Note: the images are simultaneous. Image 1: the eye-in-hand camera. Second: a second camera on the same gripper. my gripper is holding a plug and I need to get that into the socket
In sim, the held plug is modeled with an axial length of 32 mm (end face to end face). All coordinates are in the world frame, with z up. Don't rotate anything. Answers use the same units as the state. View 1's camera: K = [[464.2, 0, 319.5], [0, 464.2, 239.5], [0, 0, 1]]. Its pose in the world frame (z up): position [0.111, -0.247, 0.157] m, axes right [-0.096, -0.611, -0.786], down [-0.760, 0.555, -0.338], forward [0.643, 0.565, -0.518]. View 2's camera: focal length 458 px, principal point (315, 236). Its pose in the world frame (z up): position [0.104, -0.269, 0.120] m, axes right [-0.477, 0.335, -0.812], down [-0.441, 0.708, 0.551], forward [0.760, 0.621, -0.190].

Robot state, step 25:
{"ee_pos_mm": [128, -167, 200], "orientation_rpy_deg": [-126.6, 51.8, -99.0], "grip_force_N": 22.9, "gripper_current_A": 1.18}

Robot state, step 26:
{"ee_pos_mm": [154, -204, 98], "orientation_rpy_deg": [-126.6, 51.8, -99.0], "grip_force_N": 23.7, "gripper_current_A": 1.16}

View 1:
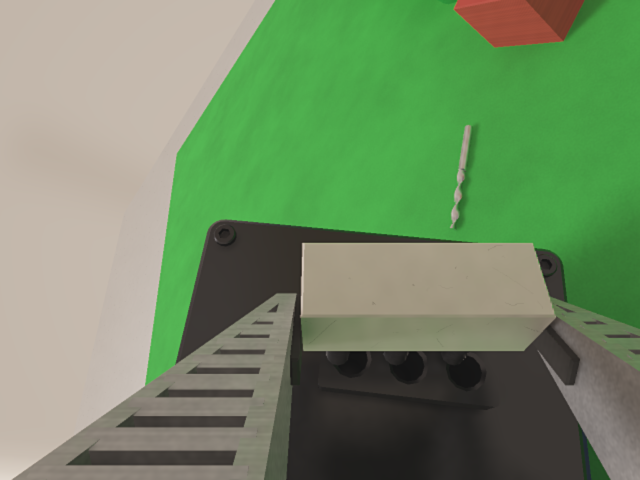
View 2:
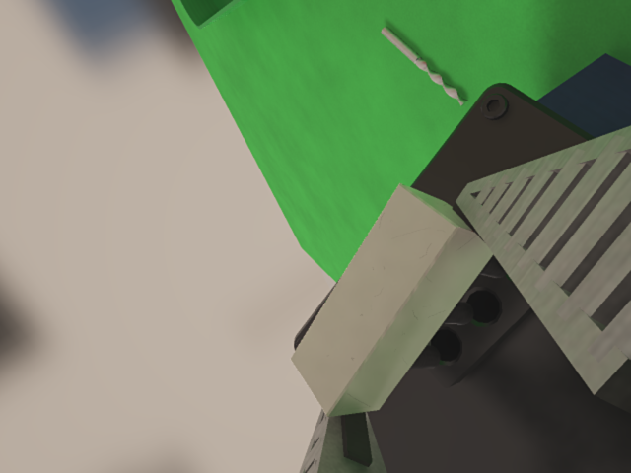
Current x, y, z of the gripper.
[154, -204, 98]
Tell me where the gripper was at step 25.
[128, -167, 200]
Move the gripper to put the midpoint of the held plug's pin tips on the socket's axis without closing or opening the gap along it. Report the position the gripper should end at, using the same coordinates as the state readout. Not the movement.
[152, -205, 96]
